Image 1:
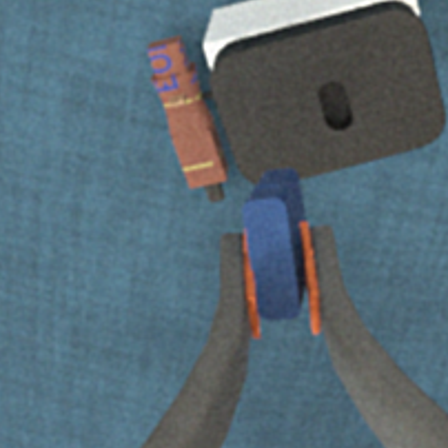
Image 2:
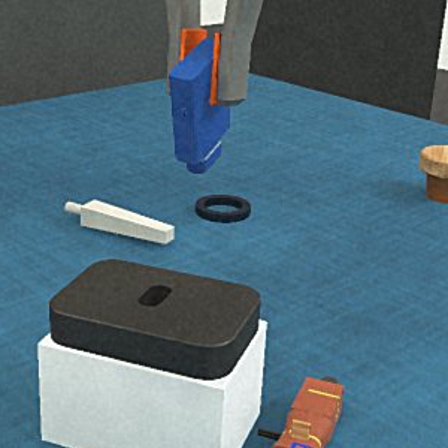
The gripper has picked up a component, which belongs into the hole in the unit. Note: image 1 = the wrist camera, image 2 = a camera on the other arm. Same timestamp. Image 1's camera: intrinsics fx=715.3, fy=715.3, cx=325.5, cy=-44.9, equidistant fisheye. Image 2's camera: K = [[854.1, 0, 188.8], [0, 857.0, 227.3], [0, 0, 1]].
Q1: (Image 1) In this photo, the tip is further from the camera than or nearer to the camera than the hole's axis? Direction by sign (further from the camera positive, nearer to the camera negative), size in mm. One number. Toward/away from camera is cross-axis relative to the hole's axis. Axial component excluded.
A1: +2.9

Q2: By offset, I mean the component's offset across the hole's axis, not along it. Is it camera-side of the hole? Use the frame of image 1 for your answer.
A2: No.

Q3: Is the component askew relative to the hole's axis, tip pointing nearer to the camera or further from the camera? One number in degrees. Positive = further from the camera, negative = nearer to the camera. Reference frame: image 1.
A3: +18

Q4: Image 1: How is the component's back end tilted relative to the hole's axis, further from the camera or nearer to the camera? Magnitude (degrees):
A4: nearer, 18°

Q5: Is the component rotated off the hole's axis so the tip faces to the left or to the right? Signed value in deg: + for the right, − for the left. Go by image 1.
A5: +4

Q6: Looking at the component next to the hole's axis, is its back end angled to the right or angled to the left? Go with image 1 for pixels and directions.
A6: left

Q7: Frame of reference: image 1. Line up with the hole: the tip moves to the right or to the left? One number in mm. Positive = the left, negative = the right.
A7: -15.4

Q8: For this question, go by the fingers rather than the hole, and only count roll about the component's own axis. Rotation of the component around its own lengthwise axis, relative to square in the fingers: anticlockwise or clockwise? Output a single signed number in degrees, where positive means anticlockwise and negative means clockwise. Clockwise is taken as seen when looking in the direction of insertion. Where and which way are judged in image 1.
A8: +3

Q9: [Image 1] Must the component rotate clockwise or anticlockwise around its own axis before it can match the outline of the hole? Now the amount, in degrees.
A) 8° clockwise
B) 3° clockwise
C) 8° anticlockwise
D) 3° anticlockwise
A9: C

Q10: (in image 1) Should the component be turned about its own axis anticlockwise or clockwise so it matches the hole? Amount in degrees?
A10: anticlockwise, 8°
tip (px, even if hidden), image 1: (289, 212)
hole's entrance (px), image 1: (335, 106)
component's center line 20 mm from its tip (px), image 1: (280, 236)
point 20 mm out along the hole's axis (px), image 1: (342, 136)
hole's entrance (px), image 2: (154, 295)
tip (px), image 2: (204, 160)
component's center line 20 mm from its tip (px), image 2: (201, 106)
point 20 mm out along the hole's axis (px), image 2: (156, 242)
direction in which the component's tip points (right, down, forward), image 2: [0.05, 0.76, 0.65]
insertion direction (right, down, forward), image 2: [-0.03, 0.92, 0.39]
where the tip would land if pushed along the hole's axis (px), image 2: (198, 304)
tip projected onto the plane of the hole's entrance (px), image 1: (285, 121)
